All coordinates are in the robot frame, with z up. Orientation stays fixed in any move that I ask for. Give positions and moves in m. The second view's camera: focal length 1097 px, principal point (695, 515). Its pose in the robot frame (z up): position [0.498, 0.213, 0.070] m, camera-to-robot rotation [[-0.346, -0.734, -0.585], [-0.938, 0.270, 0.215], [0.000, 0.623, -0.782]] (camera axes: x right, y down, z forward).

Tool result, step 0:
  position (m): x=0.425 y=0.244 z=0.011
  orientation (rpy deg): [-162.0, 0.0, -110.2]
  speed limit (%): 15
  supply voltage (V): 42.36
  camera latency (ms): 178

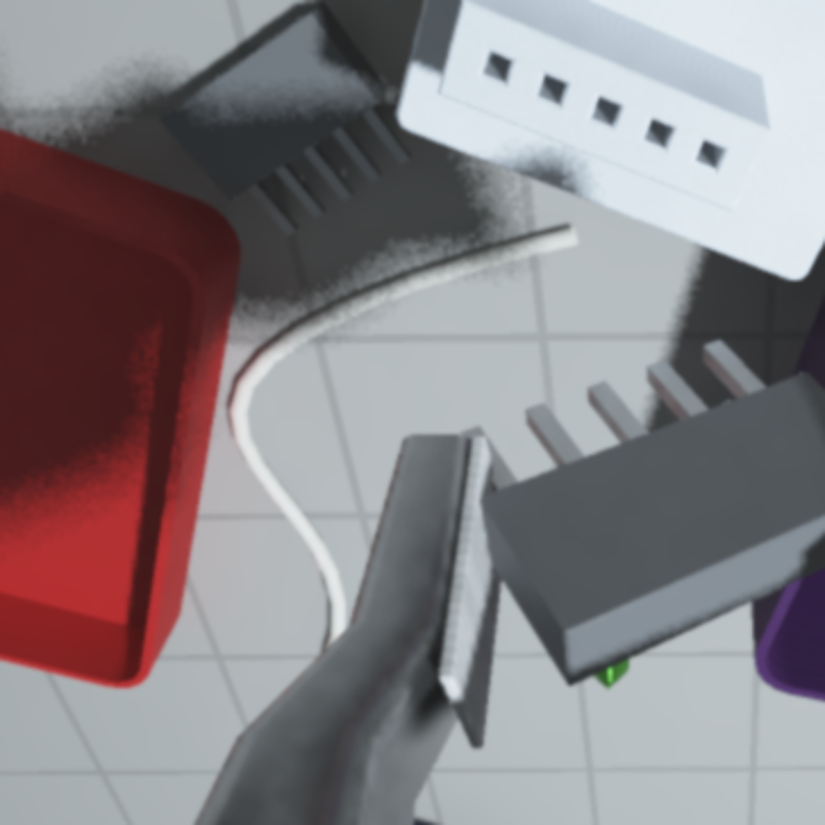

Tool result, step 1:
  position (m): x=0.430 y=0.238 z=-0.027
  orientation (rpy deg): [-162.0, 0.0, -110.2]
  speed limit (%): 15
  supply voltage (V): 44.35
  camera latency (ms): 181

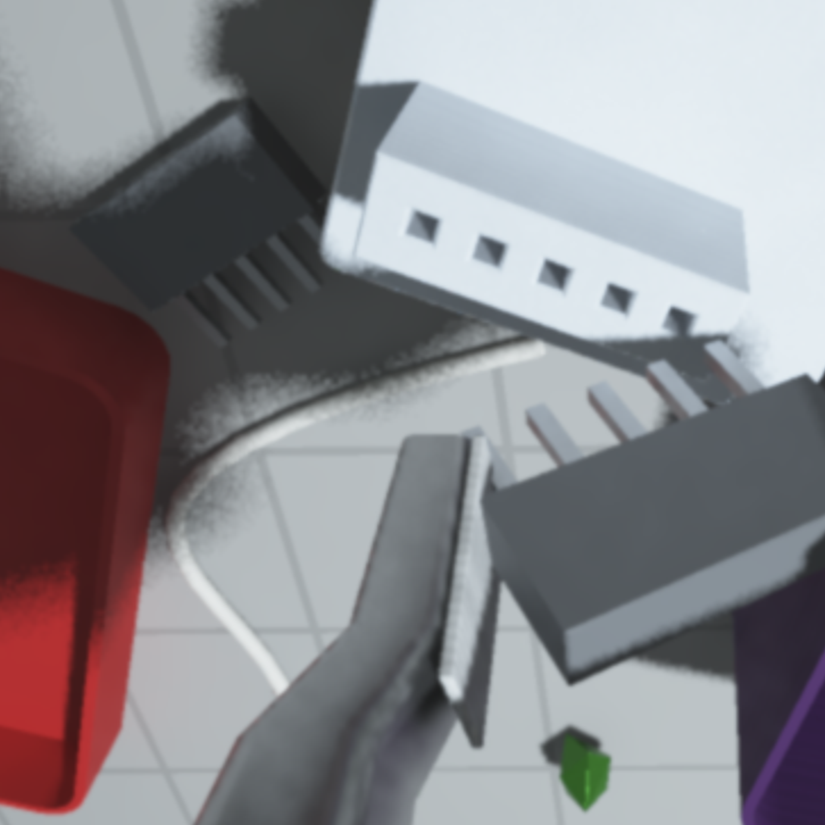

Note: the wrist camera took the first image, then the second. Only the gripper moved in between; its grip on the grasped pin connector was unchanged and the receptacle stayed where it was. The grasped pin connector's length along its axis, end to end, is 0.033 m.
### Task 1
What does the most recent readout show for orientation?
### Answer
[-162.0, 0.0, -110.2]

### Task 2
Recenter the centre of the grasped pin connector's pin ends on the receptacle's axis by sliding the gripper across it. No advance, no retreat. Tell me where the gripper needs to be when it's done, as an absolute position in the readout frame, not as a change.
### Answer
x=0.441 y=0.239 z=-0.027

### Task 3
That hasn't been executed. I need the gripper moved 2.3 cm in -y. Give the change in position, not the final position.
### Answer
x=0.000 y=-0.023 z=0.000
